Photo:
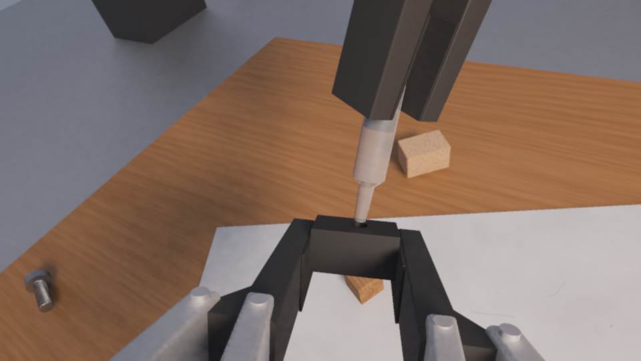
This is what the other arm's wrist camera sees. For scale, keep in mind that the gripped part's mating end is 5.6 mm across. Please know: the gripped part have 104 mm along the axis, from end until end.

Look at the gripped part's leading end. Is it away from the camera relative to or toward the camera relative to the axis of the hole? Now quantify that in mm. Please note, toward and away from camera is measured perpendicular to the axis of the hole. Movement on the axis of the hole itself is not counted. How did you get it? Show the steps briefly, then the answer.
Tip at (359, 219), hole at (359, 225)
Gap along the axis ≈ 2.1 mm
Pushed straight in, it lands at (359, 225)
Its miss has a component of 0.2 px toward the camera
Scale that way ≈ 0.83 px/mm
Offset = 0.2 / 0.83 = 0.2 mm
Answer: Toward, 0.2 mm
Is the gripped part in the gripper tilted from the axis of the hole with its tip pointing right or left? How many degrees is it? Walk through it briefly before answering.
Tip at (359, 219)
30 mm back along its center line: (375, 142)
If it were straight, that would be at (366, 139)
The difference has a component of 9.1 px right
At about 2.84 px/mm, that's 9.1 / 2.84 = 3.2 mm
Its tail end leans asin(3.2 / 30) = 6° that way, so its tip points left
Answer: Left, 6°
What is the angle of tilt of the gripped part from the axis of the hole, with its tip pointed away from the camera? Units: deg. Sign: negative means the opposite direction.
7
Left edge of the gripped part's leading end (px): (353, 218)
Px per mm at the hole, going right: 2.7
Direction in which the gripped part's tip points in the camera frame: [-0.15, 0.93, 0.33]
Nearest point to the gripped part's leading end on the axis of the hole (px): (359, 219)
